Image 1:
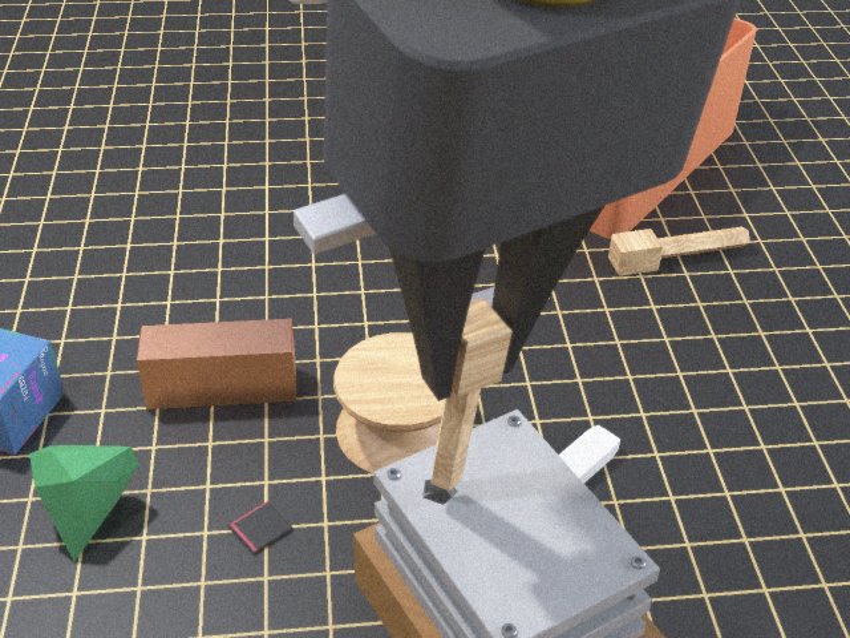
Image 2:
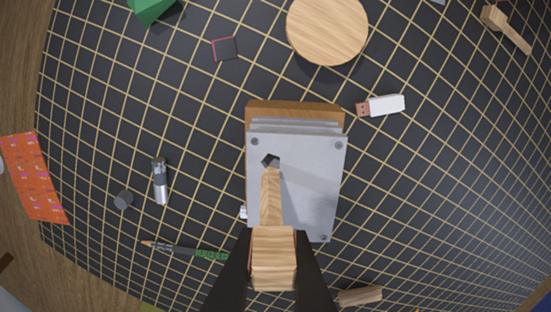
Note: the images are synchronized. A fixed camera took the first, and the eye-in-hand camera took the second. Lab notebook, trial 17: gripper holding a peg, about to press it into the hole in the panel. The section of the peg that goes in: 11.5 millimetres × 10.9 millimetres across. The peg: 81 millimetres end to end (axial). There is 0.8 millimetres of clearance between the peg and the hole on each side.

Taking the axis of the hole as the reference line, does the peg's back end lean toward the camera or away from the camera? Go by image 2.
Away
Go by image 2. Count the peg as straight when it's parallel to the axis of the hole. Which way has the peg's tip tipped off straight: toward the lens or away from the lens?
Toward the lens, by 4°.
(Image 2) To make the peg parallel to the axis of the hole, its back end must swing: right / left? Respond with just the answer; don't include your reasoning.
Left
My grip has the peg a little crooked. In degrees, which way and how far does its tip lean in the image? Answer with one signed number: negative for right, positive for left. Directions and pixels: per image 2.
4°
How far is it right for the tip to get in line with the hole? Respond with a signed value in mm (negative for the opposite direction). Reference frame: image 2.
-0.5
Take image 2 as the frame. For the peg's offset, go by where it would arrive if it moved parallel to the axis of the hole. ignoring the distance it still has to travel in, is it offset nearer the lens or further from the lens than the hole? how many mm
further from the lens, 3.2 mm
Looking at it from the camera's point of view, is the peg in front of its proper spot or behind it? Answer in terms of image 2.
behind
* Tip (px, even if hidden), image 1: (445, 478)
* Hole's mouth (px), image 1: (439, 490)
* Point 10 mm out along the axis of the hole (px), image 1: (439, 472)
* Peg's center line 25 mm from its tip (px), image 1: (453, 434)
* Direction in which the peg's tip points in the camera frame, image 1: [-0.11, 0.72, 0.68]
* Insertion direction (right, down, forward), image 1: [-0.02, 0.76, 0.65]
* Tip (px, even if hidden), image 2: (270, 173)
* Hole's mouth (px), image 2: (271, 162)
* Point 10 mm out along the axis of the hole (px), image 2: (270, 169)
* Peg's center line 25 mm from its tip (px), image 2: (271, 197)
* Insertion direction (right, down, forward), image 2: [0.02, -0.38, 0.92]
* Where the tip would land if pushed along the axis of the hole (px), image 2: (271, 166)
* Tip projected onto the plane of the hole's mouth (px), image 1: (444, 495)
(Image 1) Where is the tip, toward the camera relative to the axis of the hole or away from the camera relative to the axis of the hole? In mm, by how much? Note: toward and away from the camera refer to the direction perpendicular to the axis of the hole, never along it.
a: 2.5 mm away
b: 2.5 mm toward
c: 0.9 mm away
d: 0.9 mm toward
b
